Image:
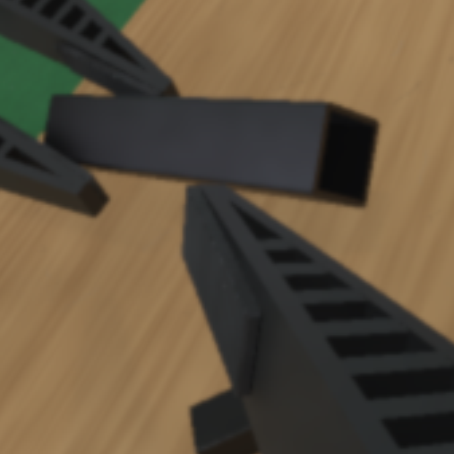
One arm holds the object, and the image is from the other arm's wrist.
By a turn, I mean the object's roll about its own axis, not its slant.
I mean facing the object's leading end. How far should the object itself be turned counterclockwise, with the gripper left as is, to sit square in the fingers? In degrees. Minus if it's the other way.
-29
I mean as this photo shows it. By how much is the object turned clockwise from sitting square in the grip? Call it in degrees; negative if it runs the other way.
-29
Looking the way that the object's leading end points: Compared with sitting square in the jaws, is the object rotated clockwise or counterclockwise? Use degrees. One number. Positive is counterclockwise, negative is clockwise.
-29
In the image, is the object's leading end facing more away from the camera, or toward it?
Toward
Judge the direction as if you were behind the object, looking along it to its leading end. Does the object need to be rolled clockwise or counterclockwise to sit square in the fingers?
Counterclockwise
